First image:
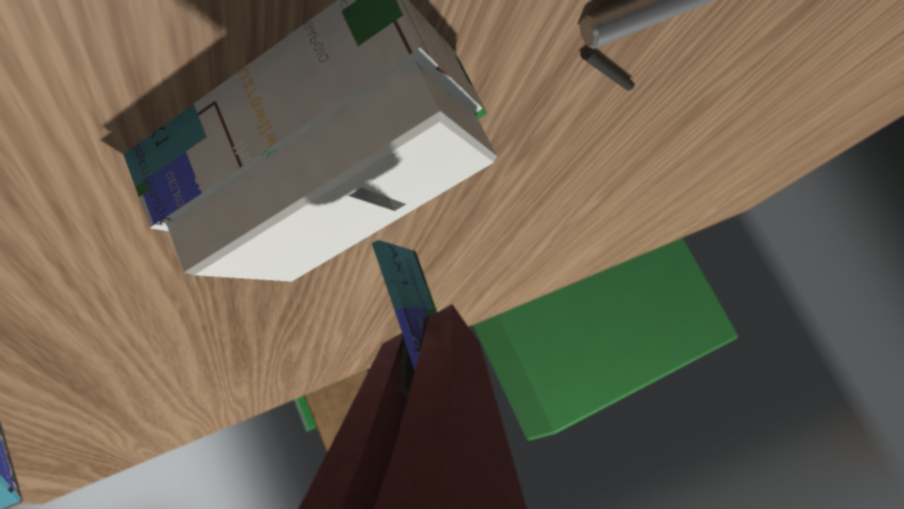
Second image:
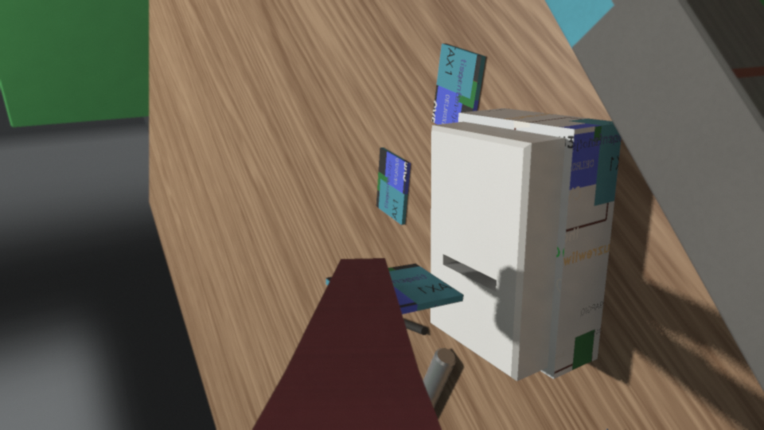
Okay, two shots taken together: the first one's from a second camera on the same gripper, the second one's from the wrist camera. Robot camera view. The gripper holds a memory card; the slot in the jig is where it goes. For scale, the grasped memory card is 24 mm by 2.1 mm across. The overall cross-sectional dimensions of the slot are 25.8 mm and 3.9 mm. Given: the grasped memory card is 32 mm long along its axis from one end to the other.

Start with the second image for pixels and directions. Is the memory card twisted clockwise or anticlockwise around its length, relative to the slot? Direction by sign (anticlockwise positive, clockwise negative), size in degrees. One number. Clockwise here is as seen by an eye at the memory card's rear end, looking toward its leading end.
-3

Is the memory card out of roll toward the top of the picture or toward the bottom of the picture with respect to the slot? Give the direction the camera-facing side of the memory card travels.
Down

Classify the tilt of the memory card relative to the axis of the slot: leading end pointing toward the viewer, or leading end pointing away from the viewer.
Away

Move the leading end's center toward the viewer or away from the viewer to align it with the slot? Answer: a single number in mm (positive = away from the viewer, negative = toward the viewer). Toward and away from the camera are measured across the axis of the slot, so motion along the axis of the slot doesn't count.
2

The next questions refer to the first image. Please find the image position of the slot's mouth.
[379, 200]

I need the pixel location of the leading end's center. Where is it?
[395, 246]

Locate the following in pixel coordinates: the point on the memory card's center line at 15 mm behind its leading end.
[415, 304]

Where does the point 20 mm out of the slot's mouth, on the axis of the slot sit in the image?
[412, 271]

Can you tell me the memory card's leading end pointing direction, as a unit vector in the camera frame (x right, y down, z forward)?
[-0.34, -0.92, 0.20]

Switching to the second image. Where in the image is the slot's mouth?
[468, 271]

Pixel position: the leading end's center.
[438, 281]

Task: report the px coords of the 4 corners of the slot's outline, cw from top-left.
[442, 253], [496, 280], [496, 292], [442, 264]

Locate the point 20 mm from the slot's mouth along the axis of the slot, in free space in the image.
[416, 287]

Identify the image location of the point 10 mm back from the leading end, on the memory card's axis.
[411, 286]

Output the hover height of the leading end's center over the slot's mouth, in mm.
13

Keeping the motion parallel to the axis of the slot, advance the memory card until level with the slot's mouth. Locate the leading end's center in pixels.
[471, 271]

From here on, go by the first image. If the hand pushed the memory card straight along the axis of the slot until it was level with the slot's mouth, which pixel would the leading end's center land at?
[374, 200]

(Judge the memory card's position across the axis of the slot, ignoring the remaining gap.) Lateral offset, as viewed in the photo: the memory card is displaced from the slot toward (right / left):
Left

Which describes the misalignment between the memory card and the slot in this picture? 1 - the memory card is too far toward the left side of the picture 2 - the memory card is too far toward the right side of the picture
1
